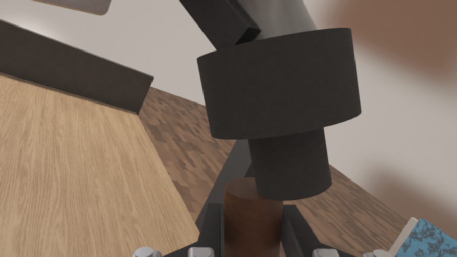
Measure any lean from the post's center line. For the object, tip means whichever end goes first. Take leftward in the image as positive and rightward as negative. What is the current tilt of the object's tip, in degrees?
-13°
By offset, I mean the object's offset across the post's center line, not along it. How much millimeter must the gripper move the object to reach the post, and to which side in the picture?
13.7 mm to the left
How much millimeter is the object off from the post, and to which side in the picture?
13.7 mm to the right
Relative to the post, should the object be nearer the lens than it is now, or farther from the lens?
Farther
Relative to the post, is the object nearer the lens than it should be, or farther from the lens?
Nearer
